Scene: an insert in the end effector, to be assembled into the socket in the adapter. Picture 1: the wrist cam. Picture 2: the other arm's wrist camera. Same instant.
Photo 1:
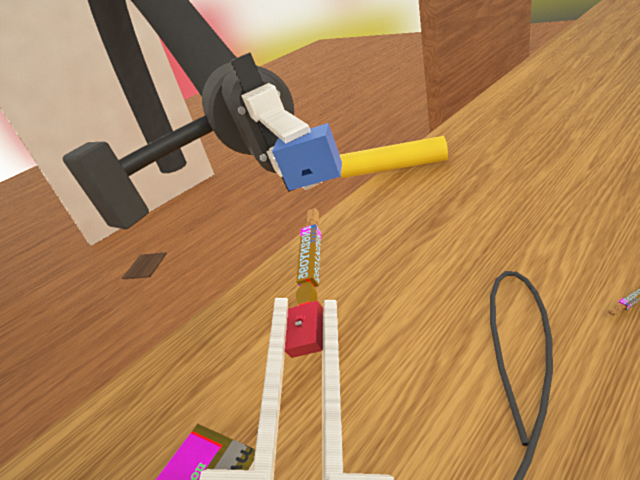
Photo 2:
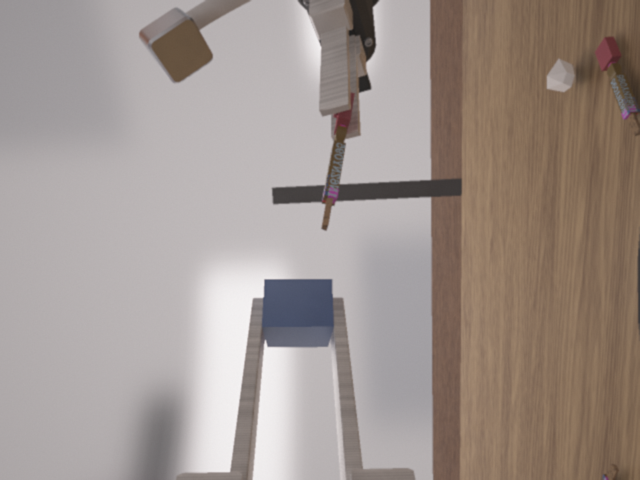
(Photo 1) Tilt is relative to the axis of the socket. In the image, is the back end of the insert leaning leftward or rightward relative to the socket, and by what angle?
Rightward, 6°
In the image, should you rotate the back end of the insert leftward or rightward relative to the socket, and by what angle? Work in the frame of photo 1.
Leftward, 6°
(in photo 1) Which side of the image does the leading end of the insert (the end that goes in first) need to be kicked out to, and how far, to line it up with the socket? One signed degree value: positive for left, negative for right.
-6°
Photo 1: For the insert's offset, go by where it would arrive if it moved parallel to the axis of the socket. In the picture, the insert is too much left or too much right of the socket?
Too much right
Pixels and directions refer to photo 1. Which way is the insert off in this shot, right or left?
It's off to the right.
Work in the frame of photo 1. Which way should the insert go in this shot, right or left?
It should go left.
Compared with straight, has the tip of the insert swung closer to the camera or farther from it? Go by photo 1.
closer
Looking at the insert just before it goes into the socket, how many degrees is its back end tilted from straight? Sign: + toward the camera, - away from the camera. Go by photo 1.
-8°
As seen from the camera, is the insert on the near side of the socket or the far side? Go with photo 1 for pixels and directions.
far
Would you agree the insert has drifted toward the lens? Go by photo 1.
No
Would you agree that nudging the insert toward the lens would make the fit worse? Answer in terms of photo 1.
No
